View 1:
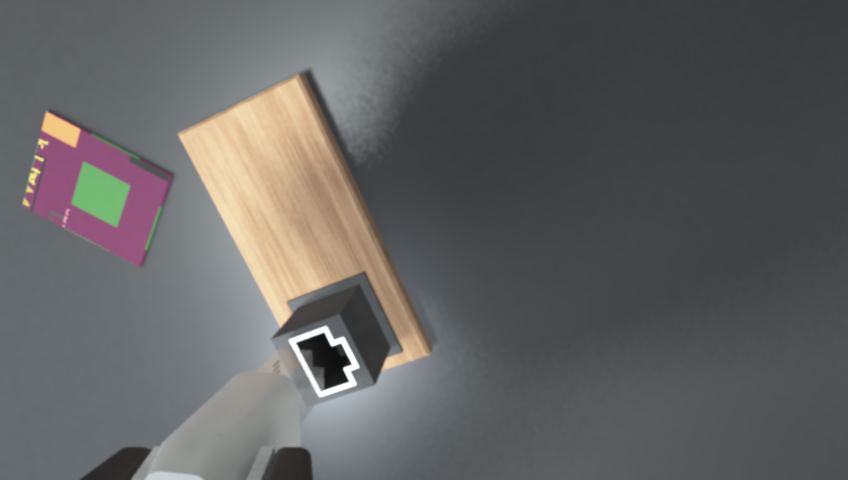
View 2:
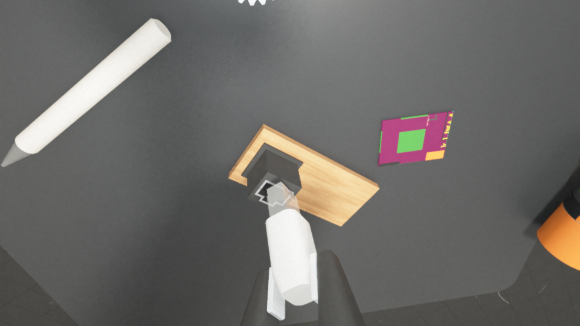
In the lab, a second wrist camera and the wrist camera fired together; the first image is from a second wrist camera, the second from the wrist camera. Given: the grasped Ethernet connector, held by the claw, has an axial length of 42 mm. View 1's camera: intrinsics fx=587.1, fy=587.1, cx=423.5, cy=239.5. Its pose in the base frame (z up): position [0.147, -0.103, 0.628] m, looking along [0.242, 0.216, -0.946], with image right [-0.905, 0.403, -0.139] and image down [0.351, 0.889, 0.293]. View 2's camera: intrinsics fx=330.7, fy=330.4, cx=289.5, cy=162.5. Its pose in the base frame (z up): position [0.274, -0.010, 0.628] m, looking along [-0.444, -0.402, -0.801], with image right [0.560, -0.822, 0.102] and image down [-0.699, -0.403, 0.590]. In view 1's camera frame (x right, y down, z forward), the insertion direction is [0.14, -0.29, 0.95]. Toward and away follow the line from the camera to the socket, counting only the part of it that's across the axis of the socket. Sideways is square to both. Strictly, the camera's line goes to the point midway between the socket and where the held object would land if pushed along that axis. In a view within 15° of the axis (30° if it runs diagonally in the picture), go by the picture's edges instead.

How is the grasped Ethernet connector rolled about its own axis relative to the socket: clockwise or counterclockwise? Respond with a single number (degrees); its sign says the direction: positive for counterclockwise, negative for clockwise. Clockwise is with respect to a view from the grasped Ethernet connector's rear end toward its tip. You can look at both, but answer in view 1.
-23.9
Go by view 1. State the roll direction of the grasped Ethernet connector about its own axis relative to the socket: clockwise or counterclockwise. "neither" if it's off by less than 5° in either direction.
clockwise
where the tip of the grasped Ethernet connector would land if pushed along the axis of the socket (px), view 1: (303, 367)
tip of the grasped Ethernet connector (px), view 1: (296, 377)
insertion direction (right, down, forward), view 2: [-0.10, -0.59, 0.80]
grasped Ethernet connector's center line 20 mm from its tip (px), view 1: (253, 428)
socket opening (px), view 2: (274, 193)
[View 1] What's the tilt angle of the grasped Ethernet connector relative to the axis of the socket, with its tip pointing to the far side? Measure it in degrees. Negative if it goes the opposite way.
5.3
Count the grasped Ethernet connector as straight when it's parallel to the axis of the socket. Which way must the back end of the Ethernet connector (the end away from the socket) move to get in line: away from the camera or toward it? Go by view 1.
Away from the camera
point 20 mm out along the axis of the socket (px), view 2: (278, 230)
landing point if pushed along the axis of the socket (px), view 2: (281, 186)
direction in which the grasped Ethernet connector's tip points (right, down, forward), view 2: [-0.16, -0.66, 0.74]
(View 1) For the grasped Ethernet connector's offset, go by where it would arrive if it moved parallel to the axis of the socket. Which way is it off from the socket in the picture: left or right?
Left
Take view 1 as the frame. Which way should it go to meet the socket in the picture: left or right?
Right
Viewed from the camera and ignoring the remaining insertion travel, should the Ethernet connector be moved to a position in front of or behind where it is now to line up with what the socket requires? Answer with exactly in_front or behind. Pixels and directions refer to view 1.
in_front
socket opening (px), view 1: (322, 362)
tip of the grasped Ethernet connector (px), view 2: (281, 192)
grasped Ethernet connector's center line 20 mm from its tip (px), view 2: (289, 234)
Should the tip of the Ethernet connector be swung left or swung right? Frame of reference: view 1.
It should be swung left.
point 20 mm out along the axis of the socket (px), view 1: (286, 420)
